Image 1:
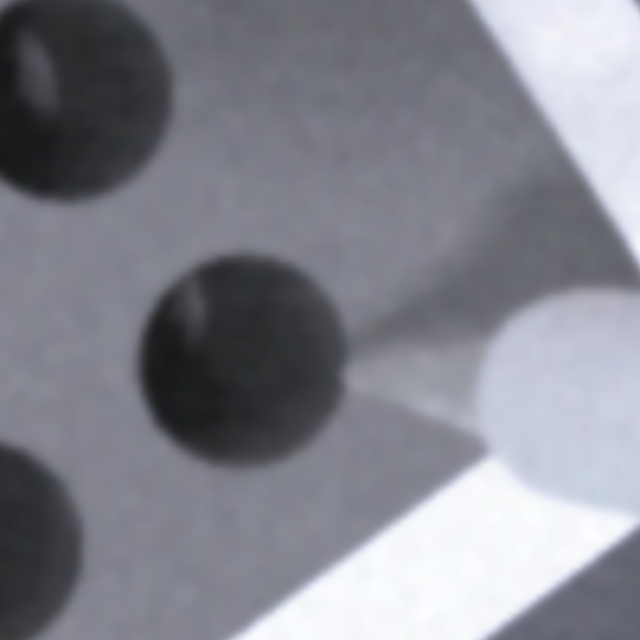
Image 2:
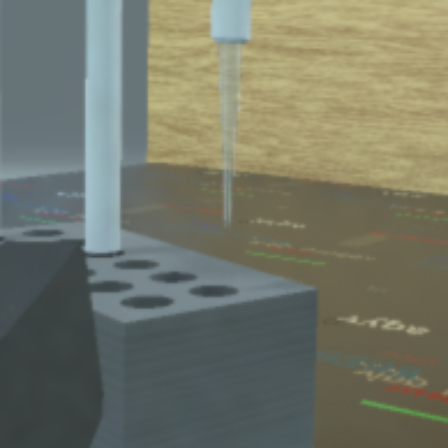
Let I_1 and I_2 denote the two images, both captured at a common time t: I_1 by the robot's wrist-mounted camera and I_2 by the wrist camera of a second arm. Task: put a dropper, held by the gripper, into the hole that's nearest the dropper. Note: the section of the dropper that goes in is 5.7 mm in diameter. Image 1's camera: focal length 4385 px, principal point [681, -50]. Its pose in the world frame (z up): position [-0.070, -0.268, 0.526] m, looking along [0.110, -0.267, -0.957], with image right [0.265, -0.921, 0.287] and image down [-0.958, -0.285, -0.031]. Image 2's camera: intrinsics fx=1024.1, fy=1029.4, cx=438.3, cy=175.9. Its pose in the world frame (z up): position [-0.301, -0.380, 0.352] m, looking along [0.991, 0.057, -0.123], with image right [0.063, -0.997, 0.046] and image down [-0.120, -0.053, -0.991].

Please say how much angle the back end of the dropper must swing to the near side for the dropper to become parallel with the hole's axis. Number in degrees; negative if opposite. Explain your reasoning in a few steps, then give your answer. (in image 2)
If it were straight, the dropper would be seen about 80° from end-on
It's seen about 82° from end-on
Its back end leans 82 - 80 = 2° to the far side, so its tip points to the near side
Answer: +2
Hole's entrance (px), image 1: [244, 361]
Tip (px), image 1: [354, 374]
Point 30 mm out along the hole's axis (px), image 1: [365, 398]
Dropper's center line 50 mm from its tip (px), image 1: [622, 403]
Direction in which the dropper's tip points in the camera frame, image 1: [-0.29, 0.07, 0.96]
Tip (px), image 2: [227, 228]
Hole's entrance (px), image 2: [213, 291]
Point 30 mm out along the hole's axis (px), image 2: [216, 162]
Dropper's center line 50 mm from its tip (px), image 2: [231, 10]
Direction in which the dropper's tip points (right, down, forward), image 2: [-0.04, 1.00, 0.09]
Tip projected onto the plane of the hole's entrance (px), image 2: [226, 290]
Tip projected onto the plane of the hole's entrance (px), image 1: [295, 357]
